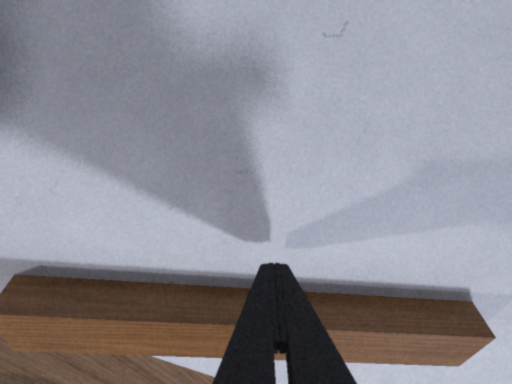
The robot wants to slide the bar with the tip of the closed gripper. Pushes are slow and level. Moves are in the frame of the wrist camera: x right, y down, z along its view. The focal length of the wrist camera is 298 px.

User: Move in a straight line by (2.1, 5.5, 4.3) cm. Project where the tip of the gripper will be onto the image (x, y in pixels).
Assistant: (309, 351)

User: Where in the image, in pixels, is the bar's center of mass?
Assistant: (257, 324)

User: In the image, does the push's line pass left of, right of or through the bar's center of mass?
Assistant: Right of it

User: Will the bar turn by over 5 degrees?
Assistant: Yes

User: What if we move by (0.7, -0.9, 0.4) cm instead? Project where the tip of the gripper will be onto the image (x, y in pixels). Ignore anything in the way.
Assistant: (291, 244)
